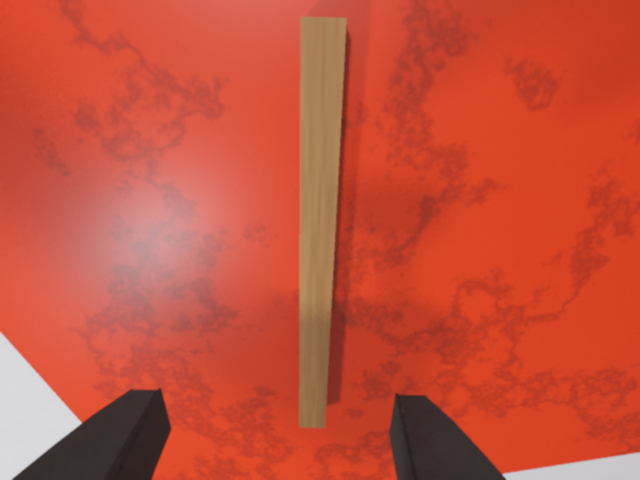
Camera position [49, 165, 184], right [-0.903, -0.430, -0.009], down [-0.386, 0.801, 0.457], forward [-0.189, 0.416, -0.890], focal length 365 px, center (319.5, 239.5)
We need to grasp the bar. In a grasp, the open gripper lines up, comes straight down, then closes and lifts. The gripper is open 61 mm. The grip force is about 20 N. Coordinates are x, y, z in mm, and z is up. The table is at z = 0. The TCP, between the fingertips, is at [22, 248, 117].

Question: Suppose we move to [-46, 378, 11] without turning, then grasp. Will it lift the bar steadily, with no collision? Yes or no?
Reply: Yes
